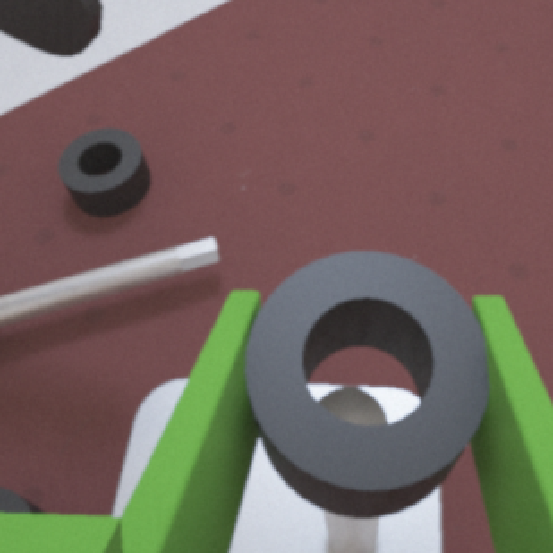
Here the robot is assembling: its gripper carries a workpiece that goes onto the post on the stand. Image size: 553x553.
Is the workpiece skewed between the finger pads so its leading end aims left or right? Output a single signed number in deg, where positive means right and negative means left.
-3
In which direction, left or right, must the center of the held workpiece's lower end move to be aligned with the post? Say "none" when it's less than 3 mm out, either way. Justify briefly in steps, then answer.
Leading end at (361, 401), post at (348, 426)
Gap along the axis ≈ 8.7 mm
Pushed straight on, it lands at (361, 425)
Its miss has a component of 13.7 px right
Scale that way ≈ 8.09 px/mm
Offset = 13.7 / 8.09 = 1.7 mm
=> none
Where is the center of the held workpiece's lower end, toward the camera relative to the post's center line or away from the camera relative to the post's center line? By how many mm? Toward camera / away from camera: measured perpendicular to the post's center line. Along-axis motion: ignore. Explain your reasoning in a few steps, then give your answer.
Leading end at (361, 401), post at (348, 426)
Gap along the axis ≈ 8.7 mm
Pushed straight on, it lands at (361, 425)
Its miss has a component of 0.5 px away from the camera
Scale that way ≈ 8.31 px/mm
Offset = 0.5 / 8.31 = 0.1 mm
=> Away, 0.1 mm
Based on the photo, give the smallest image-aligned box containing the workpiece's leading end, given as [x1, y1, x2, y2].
[255, 304, 467, 519]
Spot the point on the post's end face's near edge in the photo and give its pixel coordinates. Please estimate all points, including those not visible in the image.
(348, 470)
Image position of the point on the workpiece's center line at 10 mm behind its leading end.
(366, 369)
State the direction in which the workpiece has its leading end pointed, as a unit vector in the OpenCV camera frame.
[-0.03, 0.62, 0.79]
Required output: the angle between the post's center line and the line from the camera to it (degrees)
17 degrees
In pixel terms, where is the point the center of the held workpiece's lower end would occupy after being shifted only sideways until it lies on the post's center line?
(347, 402)
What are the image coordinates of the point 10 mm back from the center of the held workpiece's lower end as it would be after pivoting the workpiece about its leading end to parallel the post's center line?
(361, 368)
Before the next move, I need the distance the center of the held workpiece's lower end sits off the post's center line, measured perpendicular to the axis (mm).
1.7 mm
